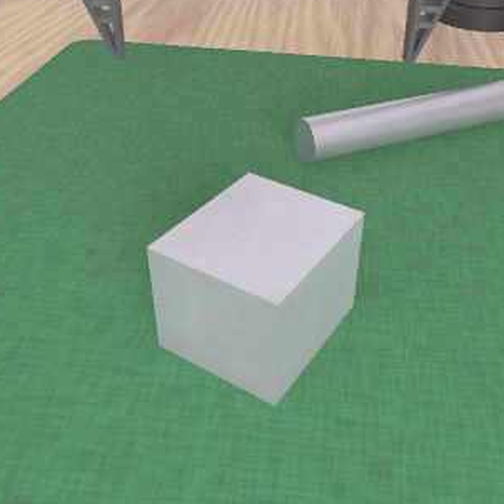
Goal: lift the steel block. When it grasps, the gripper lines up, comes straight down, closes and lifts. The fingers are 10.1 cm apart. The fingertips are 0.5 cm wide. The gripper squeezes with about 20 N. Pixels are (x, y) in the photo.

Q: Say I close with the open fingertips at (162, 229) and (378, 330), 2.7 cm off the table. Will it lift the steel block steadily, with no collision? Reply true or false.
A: true
